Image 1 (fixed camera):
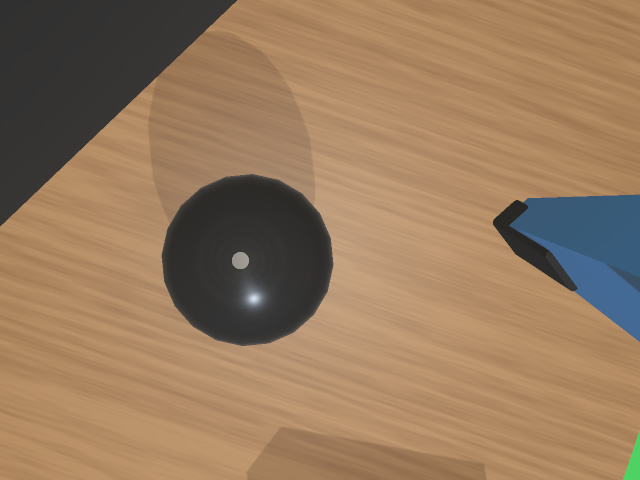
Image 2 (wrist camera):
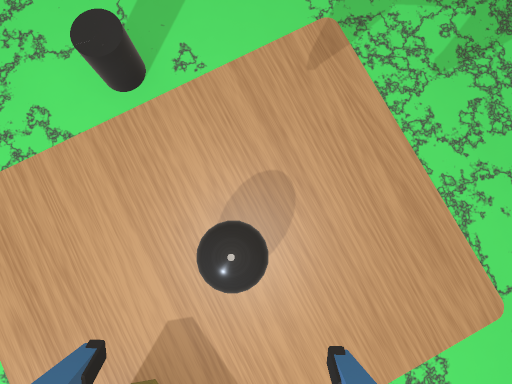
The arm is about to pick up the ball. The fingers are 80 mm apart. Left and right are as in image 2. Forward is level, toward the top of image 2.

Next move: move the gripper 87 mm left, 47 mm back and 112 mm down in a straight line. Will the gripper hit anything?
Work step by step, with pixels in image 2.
Path of the gripper's tip: (217, 351) to (93, 380)
Height above the table: 150 mm to 38 mm
Nothing is in the way.
Answer: No
